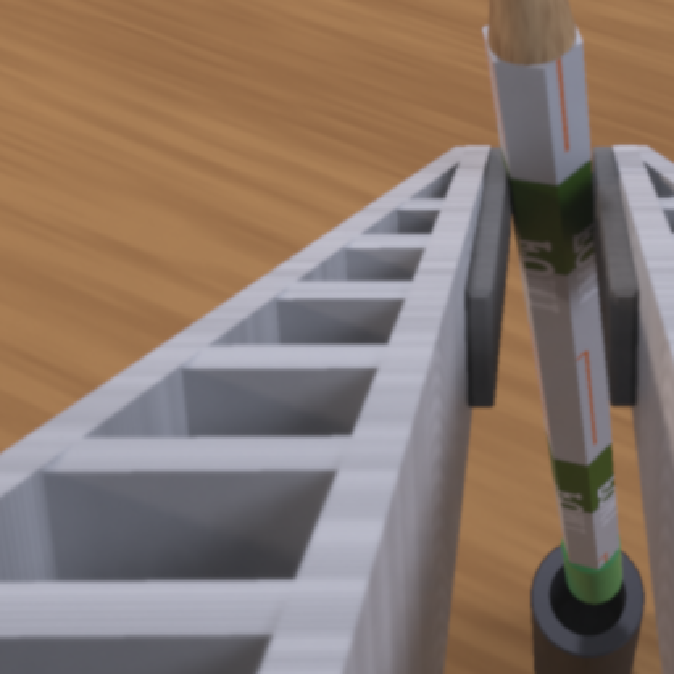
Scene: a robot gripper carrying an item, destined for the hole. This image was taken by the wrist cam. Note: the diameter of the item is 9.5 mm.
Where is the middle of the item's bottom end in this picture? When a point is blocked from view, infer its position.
(594, 576)

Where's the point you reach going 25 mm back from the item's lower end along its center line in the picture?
(587, 511)

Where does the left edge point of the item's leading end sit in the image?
(572, 575)

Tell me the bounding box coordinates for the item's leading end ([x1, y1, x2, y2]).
[572, 555, 616, 599]

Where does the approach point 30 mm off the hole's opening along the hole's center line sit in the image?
(592, 532)

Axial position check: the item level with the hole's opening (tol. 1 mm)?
no

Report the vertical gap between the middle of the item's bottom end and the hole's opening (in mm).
11.1

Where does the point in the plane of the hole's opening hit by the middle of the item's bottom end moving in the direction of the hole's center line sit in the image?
(592, 598)

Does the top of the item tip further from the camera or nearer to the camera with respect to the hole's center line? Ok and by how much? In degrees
3° further

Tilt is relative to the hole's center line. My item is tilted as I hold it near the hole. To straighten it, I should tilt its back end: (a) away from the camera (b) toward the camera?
b

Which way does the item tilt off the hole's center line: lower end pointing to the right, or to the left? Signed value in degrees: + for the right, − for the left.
5

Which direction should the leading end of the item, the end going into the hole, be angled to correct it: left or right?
left
